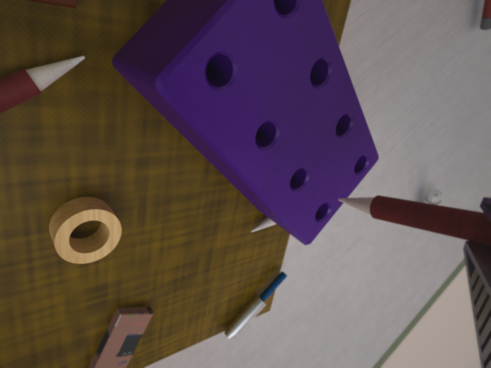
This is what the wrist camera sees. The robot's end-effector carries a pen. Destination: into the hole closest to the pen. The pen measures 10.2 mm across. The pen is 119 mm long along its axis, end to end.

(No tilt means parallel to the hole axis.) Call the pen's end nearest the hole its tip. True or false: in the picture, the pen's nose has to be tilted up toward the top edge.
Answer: True

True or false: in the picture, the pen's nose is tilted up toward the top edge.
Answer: False

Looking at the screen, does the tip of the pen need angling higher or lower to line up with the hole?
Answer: Higher

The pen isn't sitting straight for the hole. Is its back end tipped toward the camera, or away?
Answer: Toward

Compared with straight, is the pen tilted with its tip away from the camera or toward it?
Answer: It's tilted with its tip away from the camera.

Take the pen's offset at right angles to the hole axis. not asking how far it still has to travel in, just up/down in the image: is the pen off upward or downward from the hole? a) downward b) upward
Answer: b

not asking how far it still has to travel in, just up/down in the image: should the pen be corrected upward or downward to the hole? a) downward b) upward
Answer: a
